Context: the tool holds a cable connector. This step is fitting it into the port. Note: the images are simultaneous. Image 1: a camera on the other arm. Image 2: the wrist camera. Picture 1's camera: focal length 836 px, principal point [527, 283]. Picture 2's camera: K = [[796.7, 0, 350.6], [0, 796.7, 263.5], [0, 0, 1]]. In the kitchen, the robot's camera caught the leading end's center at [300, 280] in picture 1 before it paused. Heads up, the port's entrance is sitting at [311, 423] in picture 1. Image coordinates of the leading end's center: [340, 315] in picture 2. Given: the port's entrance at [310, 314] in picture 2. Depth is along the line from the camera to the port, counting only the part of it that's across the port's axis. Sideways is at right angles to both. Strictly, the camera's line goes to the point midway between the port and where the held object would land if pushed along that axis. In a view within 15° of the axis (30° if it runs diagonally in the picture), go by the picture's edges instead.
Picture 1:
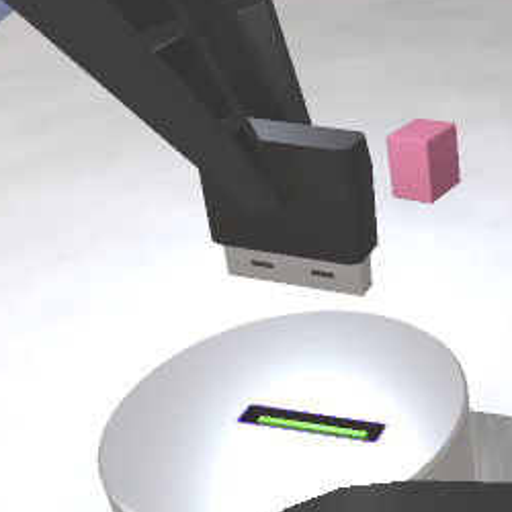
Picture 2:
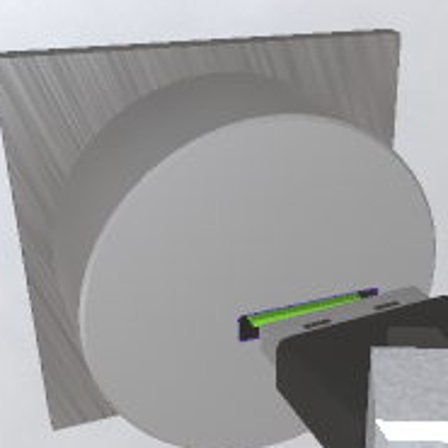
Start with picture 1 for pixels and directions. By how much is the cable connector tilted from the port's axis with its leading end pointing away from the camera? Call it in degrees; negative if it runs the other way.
+2
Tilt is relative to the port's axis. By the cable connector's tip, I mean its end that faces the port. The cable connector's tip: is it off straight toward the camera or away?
Away, by 2°.
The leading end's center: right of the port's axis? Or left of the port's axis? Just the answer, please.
right
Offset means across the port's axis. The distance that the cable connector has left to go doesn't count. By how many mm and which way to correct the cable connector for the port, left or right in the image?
3.5 mm left
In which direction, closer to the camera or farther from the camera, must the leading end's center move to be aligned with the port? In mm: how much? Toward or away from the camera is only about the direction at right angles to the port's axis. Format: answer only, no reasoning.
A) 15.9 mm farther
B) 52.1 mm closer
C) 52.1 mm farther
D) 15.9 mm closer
D
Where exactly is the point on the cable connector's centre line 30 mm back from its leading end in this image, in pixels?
[282, 146]
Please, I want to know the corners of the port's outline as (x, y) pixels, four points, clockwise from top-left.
[251, 404], [386, 424], [375, 442], [236, 421]
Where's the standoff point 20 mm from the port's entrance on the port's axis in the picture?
[294, 344]
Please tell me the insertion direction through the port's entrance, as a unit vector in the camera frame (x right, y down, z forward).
[0.03, 0.87, 0.50]
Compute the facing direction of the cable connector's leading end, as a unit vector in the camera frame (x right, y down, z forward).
[-0.03, 0.86, 0.52]
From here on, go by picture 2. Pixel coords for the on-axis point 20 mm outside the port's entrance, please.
[352, 364]
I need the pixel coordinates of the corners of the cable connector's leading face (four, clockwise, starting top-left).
[258, 324], [414, 284], [412, 308], [259, 349]
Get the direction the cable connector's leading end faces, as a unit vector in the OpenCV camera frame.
[-0.50, -0.42, 0.76]
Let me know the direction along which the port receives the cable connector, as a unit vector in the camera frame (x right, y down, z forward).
[-0.44, -0.43, 0.78]
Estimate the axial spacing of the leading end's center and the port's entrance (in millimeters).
25.3 mm
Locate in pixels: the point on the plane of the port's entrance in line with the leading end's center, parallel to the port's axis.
[285, 254]
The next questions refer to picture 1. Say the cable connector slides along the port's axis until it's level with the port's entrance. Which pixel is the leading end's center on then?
[318, 377]
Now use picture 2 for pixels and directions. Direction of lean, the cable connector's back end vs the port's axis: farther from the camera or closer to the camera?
farther
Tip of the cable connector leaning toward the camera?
Yes
